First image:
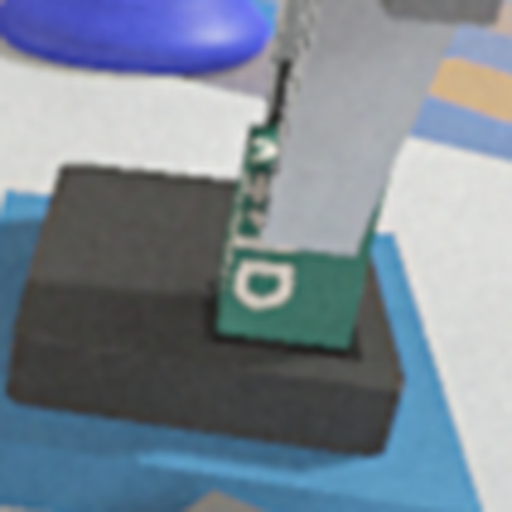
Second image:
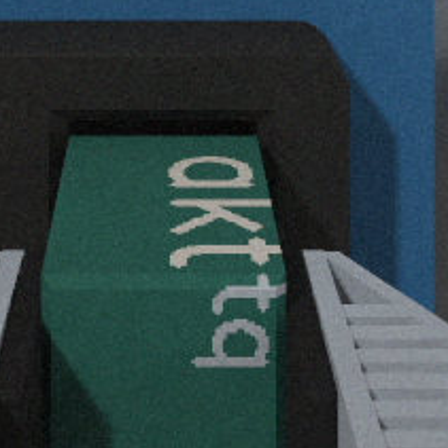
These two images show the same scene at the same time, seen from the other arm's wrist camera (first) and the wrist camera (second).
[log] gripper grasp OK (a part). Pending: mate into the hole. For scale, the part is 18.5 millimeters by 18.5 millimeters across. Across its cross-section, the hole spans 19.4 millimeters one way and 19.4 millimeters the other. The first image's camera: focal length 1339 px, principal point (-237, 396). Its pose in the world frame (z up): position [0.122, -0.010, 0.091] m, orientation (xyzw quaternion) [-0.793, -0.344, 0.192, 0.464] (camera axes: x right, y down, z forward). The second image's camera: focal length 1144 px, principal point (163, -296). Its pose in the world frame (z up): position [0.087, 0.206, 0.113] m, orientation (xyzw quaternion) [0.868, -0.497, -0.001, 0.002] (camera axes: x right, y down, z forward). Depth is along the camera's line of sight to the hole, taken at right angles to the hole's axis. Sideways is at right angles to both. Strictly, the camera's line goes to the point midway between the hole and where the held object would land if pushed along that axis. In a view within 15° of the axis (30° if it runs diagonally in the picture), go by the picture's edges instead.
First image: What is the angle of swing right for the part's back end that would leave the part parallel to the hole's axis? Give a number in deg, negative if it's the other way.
0
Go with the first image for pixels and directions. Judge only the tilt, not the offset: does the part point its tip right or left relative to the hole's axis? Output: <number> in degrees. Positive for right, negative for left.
0
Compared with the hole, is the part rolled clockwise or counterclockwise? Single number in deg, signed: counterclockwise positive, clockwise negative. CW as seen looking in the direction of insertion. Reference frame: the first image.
0
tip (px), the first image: (278, 317)
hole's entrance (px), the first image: (279, 318)
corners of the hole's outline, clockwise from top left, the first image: (214, 285), (339, 301), (350, 355), (215, 337)
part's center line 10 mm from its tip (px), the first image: (291, 258)
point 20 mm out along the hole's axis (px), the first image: (306, 198)
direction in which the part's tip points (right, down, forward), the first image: [-0.01, 0.87, 0.49]
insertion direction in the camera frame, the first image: [-0.02, 0.87, 0.50]
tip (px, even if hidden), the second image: (163, 225)
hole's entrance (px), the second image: (162, 222)
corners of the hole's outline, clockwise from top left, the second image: (65, 126), (259, 126), (259, 318), (65, 319)
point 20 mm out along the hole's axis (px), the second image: (162, 334)
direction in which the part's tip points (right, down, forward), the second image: [0.00, -0.01, 1.00]
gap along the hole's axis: 0.2 mm
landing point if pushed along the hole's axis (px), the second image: (163, 224)
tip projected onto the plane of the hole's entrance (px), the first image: (278, 318)
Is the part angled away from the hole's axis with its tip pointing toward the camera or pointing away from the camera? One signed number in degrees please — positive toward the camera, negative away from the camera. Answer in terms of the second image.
0
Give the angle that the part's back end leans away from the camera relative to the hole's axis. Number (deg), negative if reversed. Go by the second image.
0
